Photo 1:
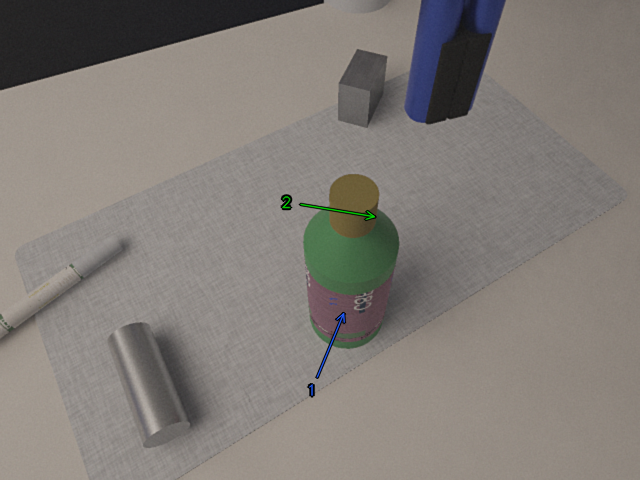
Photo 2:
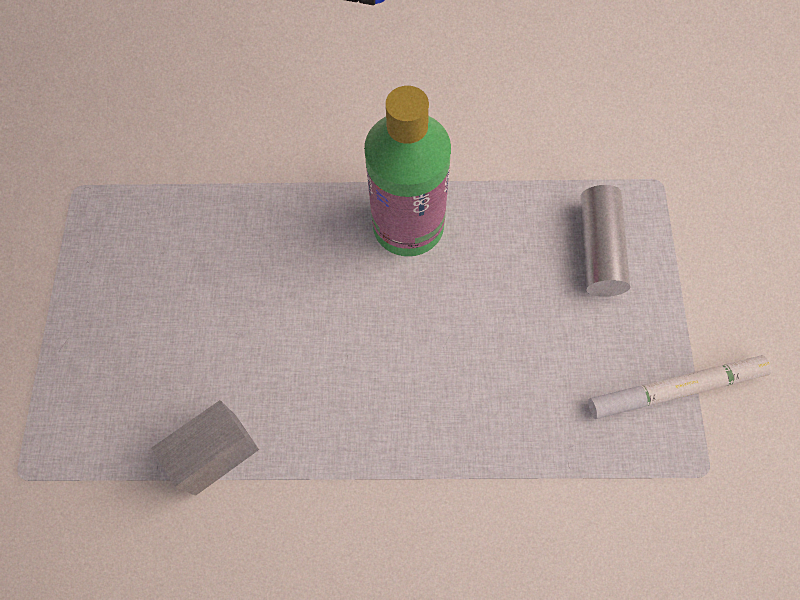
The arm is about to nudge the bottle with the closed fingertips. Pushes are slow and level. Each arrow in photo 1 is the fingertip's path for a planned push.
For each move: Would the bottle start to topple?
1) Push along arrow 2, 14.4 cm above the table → Yes
